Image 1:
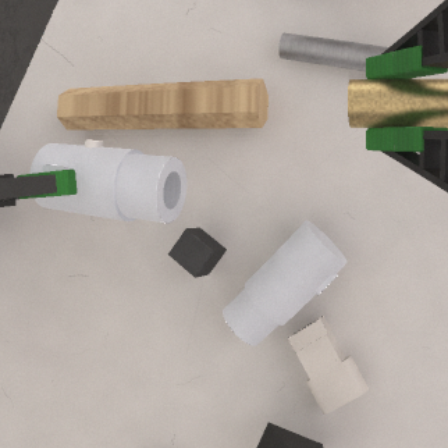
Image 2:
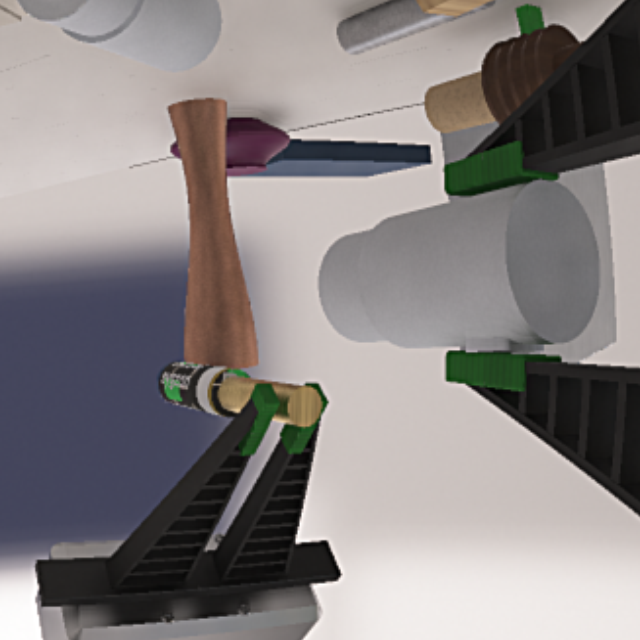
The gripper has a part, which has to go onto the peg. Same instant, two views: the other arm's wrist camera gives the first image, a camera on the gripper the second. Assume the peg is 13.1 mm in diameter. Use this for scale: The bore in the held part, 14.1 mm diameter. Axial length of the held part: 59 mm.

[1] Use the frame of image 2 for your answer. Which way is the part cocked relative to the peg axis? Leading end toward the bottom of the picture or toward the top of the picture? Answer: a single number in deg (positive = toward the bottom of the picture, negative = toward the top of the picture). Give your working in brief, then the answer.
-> Leading end at [360, 287]
50 mm back along its center line: [521, 265]
If it were straight, that would be at [515, 279]
The difference has a component of 14.7 px toward the top of the picture
At about 5.67 px/mm, that's 14.7 / 5.67 = 2.6 mm
Its tail end leans asin(2.6 / 50) = 3° that way, so its leading end points toward the bottom of the picture
Answer: 3
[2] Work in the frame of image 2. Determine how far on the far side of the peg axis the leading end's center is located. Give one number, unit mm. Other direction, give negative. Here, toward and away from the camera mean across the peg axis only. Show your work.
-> Image 2: leading end at [360, 287], peg at [304, 406]
Image 1: leading end at [172, 190], peg at [350, 103]
Let g be the gap along the axis, d the offset away from image 2's camera, and s the offset downward in image 2
s ≈ -32.2 mm
In image 2 it looks 8.3 mm out along the axis: 0.54 g + 0.84 d + 0.09 s = 8.3
In image 1 it looks 65.0 mm out along the axis: 0.99 g + 0.13 s = 65.0
Solving: g = 69.9 mm, d = -31.6 mm
Answer: -31.6
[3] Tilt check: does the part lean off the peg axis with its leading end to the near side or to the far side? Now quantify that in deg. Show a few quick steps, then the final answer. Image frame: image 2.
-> If it were straight, the part would be seen about 36° from end-on
It's seen about 38° from end-on
Its tail end leans 38 - 36 = 2° to the far side, so its leading end points to the near side
Answer: Near side, 2°
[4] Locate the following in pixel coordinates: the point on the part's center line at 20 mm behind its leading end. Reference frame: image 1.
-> [127, 185]
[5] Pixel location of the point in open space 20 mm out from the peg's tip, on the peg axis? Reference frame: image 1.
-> [282, 103]
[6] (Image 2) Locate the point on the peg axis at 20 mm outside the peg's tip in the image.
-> [339, 413]
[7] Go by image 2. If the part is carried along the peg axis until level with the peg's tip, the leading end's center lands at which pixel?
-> [227, 296]
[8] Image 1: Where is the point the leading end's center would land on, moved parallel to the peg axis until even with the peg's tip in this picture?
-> [361, 201]
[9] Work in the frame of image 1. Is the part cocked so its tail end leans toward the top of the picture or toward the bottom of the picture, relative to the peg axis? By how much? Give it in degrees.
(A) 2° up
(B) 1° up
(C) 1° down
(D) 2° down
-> A
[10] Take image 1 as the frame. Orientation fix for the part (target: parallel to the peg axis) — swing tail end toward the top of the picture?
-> No
